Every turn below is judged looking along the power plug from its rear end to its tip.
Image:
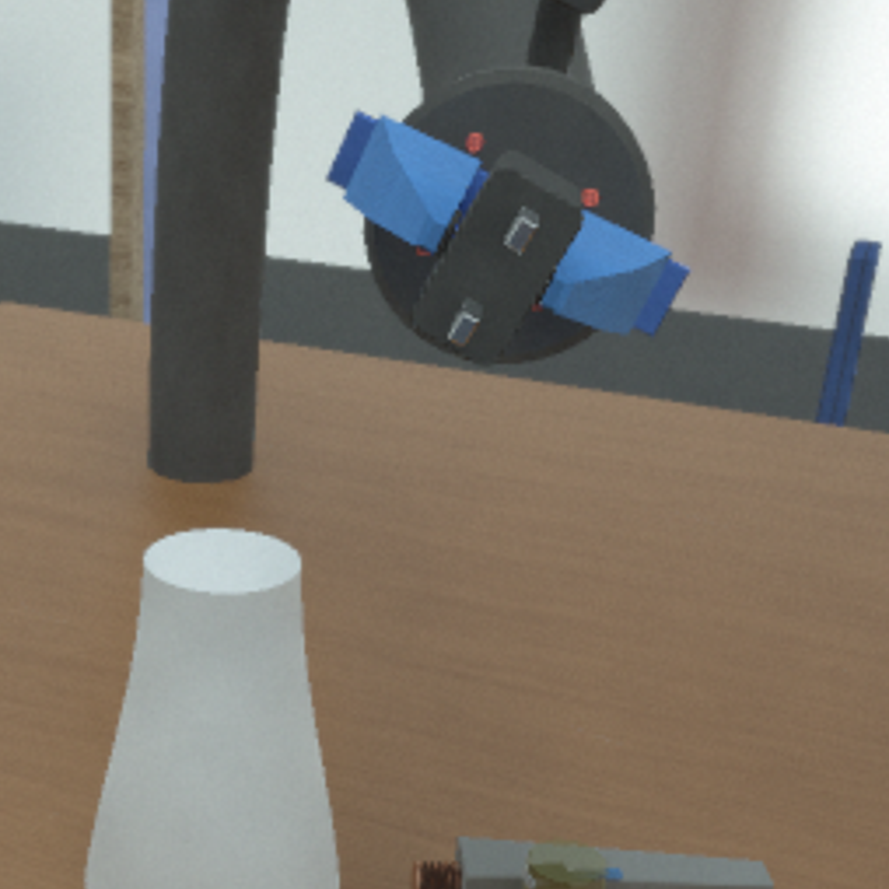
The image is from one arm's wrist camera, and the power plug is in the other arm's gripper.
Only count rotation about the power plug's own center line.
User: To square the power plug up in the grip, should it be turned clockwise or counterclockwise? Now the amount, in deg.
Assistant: clockwise, 5°
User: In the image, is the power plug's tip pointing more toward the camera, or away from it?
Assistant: toward
